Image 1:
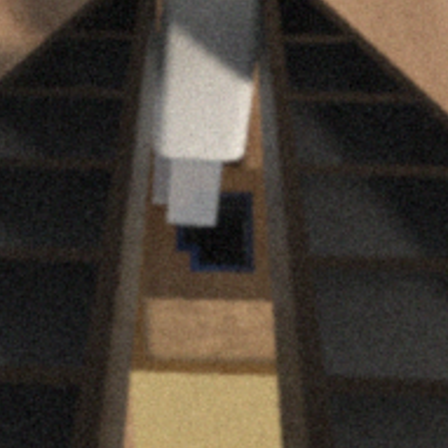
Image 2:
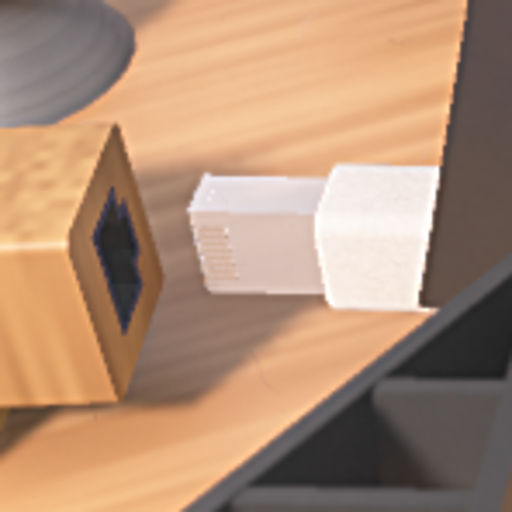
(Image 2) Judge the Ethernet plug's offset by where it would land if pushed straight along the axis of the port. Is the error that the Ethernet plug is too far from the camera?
Yes
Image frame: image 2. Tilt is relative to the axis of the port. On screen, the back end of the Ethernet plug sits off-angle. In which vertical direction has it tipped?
Down
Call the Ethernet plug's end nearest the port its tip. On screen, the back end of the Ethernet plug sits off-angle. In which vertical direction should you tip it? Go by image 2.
Up
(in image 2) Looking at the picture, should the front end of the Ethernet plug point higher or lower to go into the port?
lower
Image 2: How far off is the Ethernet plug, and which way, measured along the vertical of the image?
2.7 mm toward the top
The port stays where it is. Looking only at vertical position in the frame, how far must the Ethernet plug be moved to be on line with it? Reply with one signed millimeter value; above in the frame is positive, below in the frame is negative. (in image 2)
-2.7 mm
